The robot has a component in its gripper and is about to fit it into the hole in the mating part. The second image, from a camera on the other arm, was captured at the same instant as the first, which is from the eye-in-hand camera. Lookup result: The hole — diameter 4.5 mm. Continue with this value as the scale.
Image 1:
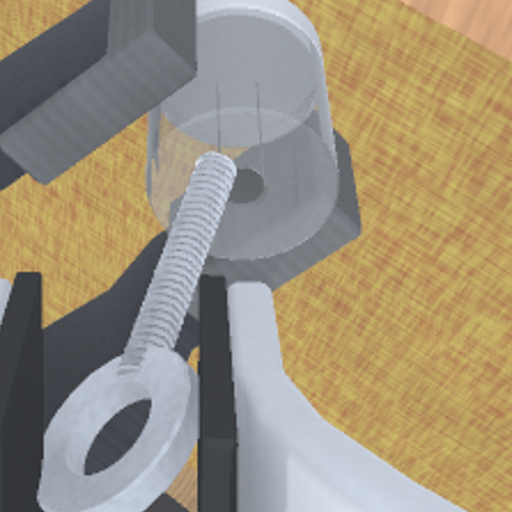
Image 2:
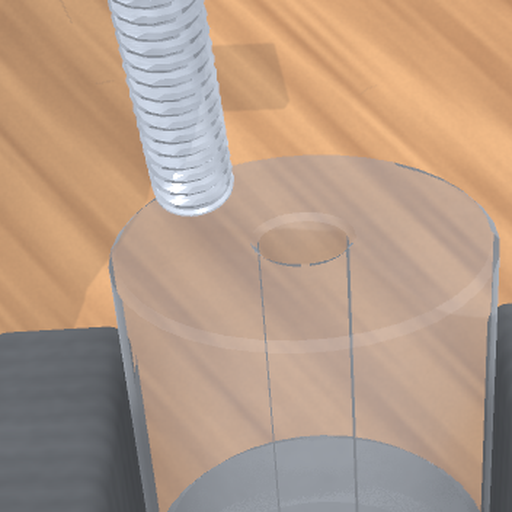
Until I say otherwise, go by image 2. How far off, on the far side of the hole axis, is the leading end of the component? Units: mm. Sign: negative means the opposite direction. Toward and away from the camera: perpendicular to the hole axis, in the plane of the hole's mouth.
1.4
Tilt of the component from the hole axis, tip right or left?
right
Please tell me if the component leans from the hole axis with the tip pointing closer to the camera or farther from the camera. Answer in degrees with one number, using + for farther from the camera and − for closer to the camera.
20
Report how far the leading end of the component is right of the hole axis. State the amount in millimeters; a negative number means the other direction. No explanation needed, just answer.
-5.0
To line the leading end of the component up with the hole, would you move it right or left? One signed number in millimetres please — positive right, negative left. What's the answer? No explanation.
5.0
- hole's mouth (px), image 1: (242, 188)
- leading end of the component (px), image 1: (217, 165)
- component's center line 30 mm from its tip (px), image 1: (119, 429)
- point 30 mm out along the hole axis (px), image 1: (253, 414)
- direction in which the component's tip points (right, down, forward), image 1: [0.32, -0.65, 0.69]
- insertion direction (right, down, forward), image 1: [0.05, -0.51, 0.86]
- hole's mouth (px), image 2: (302, 237)
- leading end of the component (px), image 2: (194, 188)
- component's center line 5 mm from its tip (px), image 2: (178, 112)
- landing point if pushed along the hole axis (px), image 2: (199, 232)
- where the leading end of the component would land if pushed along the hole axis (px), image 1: (217, 150)
